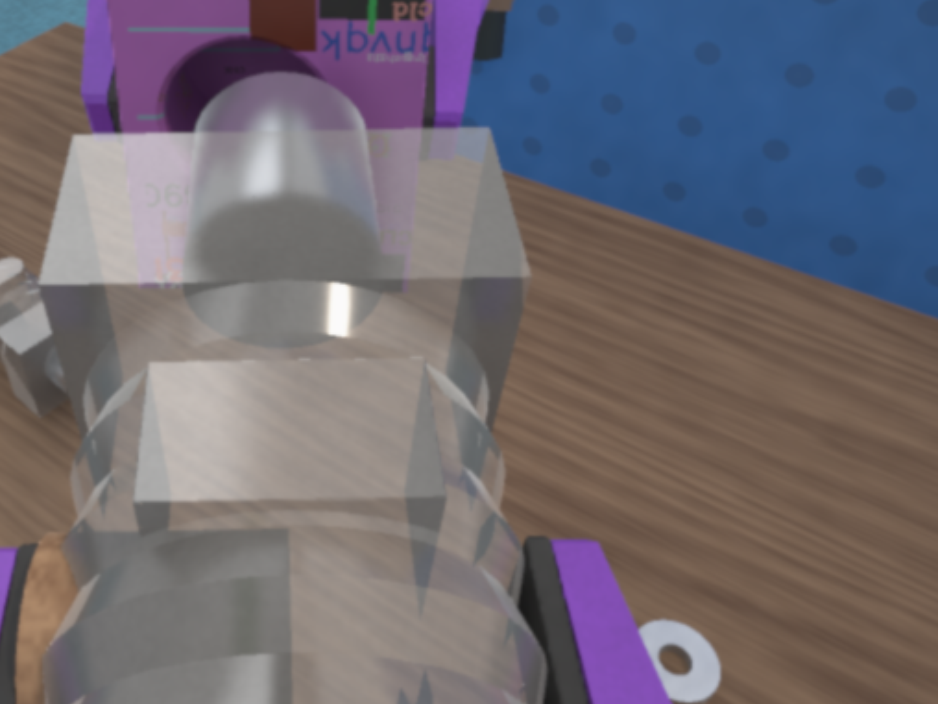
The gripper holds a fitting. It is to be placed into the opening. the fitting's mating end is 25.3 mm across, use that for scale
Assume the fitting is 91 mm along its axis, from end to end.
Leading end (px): (280, 140)
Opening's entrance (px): (246, 120)
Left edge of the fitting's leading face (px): (198, 134)
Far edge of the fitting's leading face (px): (271, 200)
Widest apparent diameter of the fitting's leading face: 163 px
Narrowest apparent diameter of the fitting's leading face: 127 px
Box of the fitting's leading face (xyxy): [198, 72, 361, 200]
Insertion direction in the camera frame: [0.05, -0.56, 0.83]
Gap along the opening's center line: 5.9 mm
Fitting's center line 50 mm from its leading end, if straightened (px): (260, 378)
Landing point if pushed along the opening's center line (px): (281, 121)
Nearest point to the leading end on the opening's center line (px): (243, 139)
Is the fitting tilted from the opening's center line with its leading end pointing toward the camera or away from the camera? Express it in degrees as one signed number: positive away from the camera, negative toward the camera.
-9
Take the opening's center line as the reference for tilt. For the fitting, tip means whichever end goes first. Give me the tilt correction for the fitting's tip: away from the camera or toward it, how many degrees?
Away from the camera, 9°
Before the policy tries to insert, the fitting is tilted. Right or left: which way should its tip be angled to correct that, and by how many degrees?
Right, 4 degrees
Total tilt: 10°
